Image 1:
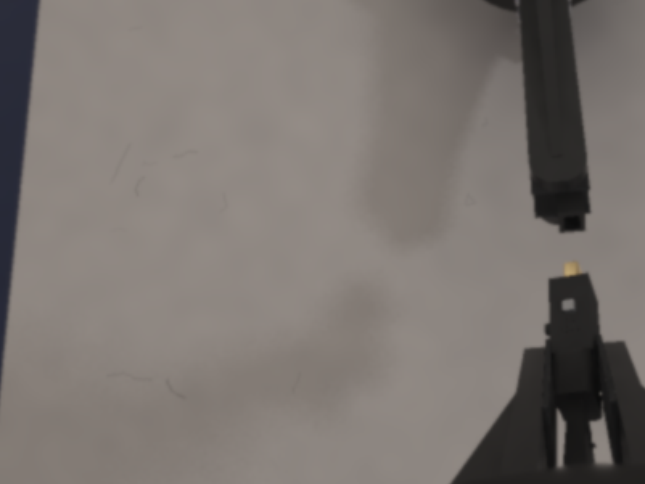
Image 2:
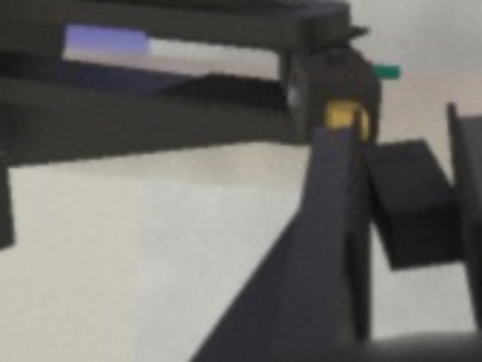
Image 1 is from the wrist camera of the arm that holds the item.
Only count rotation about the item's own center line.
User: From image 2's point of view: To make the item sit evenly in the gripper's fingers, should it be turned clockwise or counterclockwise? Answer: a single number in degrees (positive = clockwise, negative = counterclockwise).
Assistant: -10
